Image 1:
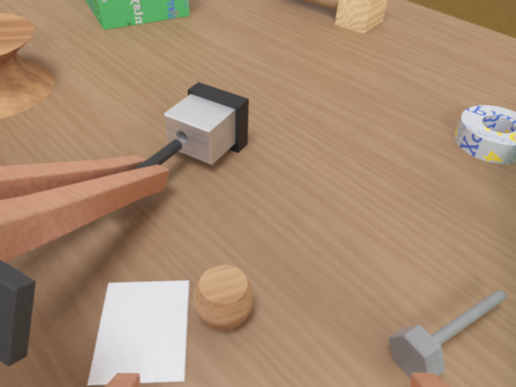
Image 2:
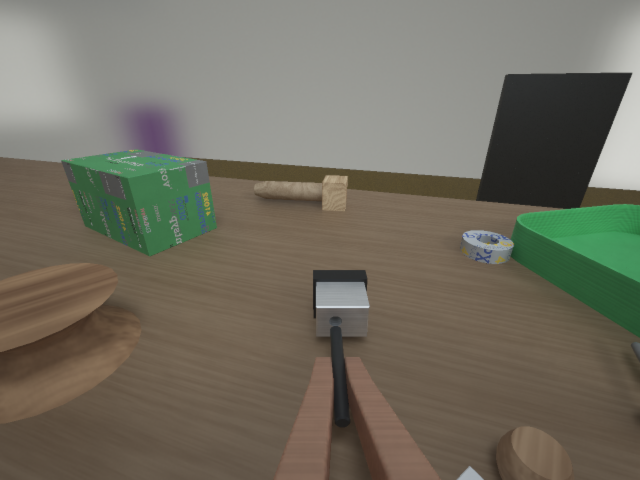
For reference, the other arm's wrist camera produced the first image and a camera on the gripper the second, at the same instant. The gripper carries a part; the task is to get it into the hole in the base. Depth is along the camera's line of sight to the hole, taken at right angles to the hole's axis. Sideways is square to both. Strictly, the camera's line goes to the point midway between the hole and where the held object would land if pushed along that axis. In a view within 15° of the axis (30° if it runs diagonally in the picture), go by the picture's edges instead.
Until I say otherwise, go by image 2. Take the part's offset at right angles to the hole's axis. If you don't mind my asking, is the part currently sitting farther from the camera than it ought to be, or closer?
farther

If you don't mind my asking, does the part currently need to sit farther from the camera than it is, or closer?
closer

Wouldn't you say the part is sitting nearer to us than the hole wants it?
No

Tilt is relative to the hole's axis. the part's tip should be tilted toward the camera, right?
yes

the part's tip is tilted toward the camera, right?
no

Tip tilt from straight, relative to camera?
3° away from the camera.
